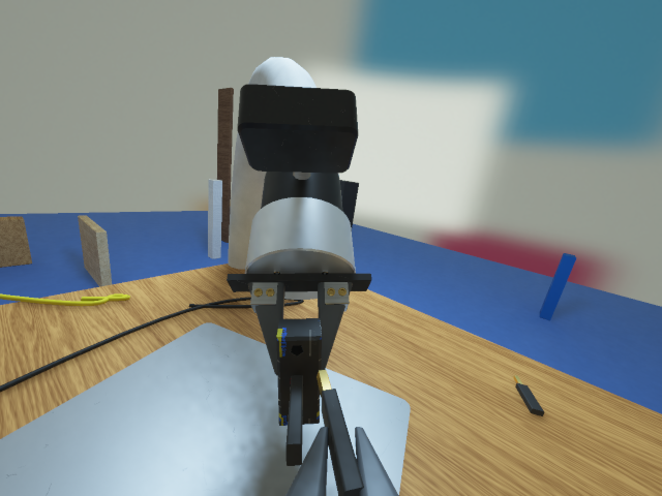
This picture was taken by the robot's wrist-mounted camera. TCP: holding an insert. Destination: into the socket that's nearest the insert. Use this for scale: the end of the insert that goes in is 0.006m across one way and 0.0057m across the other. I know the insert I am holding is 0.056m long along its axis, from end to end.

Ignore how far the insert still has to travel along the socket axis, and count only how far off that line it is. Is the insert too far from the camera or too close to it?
Too far from the camera, by 6 mm.
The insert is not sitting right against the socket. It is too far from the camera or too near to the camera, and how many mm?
Too far from the camera, by 6 mm.
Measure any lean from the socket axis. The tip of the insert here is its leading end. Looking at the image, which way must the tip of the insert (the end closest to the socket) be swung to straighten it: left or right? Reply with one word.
right
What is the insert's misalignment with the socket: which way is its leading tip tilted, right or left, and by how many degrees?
Left, 7 degrees
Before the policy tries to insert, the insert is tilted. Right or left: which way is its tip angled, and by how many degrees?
Left, 7 degrees
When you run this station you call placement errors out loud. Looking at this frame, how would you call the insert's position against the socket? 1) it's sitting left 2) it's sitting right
2
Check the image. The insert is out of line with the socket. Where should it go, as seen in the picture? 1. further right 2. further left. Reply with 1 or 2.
2
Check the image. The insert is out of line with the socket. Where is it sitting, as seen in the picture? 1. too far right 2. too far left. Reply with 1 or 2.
1
